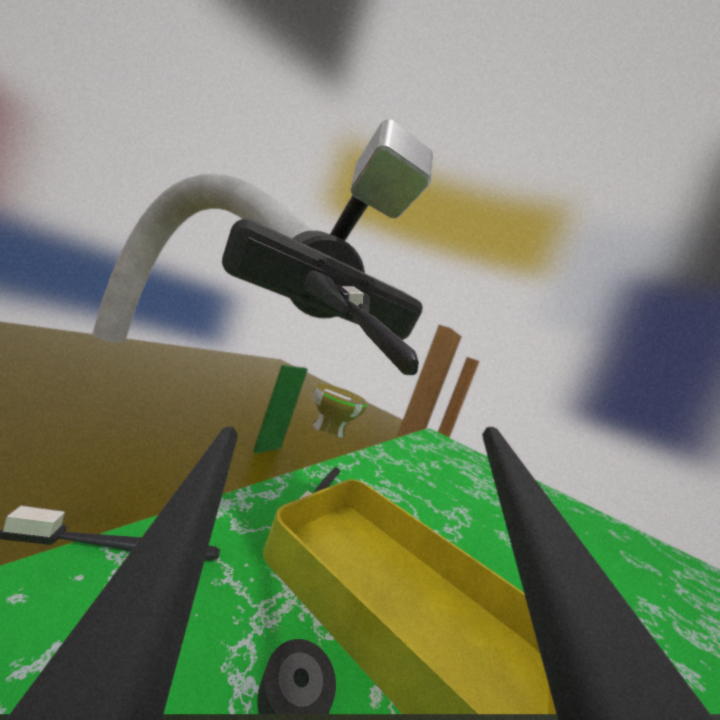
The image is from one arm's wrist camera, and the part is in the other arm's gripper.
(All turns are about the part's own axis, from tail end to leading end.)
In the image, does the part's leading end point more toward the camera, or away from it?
toward
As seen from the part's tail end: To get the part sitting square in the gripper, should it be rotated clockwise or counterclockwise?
counterclockwise
